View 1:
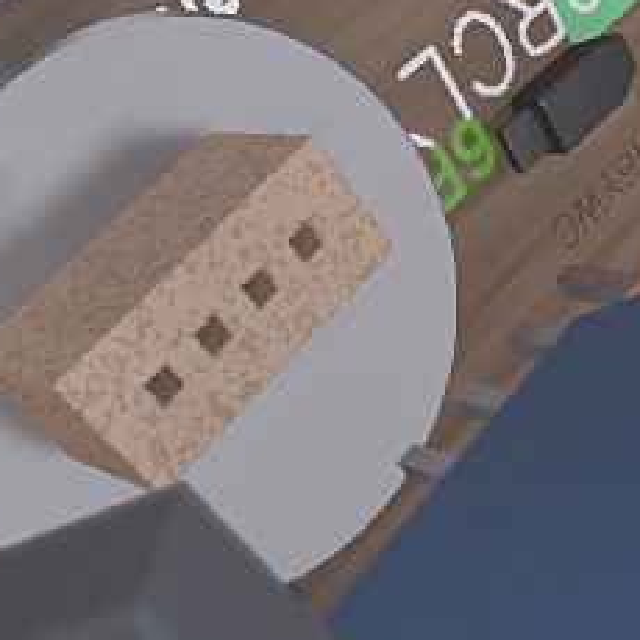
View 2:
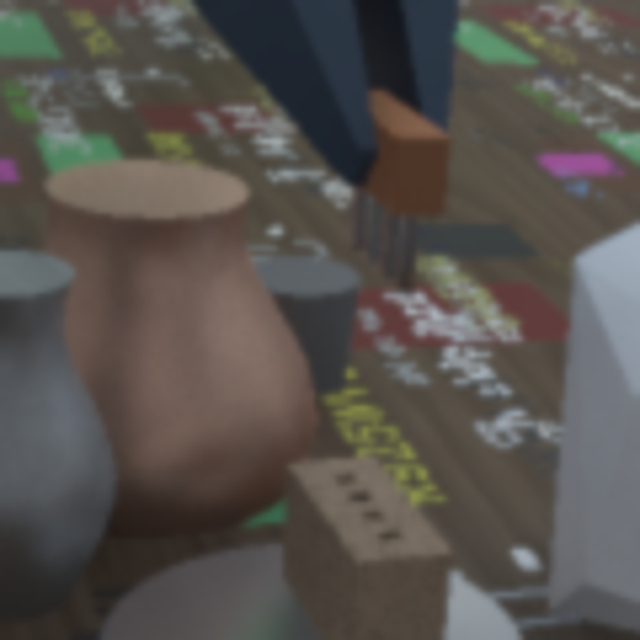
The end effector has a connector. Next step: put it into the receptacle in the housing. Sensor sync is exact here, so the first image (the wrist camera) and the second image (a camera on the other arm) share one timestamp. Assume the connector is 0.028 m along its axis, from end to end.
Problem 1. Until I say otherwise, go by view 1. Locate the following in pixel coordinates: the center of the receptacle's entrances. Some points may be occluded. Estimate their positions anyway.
(239, 312)

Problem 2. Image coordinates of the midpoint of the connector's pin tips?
(492, 368)

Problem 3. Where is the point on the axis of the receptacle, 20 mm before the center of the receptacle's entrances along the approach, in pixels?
(335, 332)

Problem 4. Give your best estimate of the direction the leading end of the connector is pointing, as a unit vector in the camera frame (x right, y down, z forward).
[-0.71, -0.16, 0.69]

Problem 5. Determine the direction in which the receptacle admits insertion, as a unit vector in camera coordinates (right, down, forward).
[-0.71, -0.16, 0.68]

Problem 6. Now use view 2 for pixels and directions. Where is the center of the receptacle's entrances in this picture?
(366, 505)

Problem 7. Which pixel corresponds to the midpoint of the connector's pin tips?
(379, 270)

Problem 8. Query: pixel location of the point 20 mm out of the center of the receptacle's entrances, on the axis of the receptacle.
(373, 407)

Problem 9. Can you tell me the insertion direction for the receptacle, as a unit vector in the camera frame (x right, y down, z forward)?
[-0.09, 0.91, 0.40]

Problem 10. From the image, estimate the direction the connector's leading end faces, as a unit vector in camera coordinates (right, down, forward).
[-0.09, 0.91, 0.39]

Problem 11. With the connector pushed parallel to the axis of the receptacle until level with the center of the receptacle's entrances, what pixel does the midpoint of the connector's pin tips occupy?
(364, 505)

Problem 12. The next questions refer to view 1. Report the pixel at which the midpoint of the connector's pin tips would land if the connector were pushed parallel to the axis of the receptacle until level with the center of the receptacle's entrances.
(242, 315)

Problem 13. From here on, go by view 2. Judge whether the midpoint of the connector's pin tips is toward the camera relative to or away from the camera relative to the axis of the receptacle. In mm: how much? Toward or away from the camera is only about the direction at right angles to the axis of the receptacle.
Toward, 0.1 mm

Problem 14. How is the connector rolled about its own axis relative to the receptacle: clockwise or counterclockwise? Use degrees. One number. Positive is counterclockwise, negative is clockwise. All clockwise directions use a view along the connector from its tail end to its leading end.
0

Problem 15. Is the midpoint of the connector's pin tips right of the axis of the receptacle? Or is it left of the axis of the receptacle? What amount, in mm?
Left, 0.5 mm

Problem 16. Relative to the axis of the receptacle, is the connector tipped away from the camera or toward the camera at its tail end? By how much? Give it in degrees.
0 degrees
